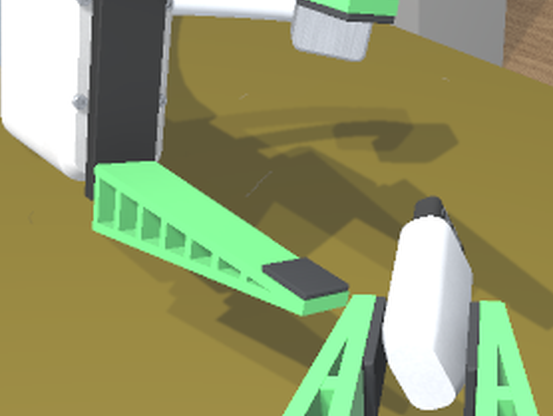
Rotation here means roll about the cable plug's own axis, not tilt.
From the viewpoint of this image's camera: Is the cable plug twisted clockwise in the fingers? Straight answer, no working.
No
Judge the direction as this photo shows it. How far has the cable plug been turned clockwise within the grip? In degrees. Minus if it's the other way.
-24
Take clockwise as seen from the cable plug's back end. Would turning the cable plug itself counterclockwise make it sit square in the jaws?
No
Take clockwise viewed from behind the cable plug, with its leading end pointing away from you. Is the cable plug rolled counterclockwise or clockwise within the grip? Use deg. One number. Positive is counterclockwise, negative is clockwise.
24
